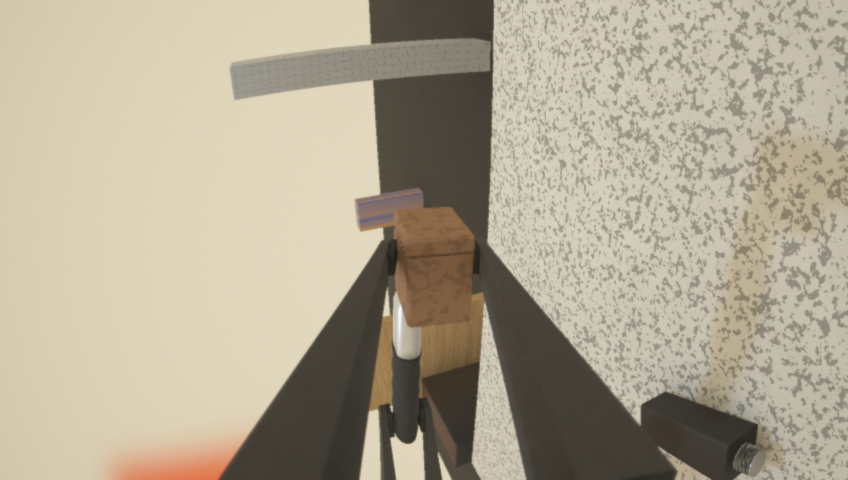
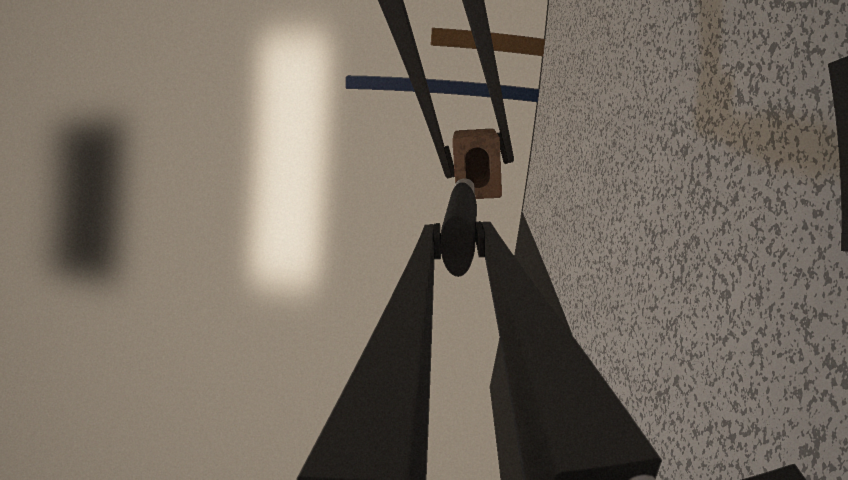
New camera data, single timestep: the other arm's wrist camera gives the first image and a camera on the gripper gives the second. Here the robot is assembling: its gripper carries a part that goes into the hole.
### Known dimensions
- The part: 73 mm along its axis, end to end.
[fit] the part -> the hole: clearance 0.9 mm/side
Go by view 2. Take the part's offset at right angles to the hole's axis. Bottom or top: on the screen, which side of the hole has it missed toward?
bottom
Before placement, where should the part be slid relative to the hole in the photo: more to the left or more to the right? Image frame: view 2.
It should be slid more to the right.
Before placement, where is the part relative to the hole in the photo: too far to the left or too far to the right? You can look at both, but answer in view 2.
It's too far to the left.
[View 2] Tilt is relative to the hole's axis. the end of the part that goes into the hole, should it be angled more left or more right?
left
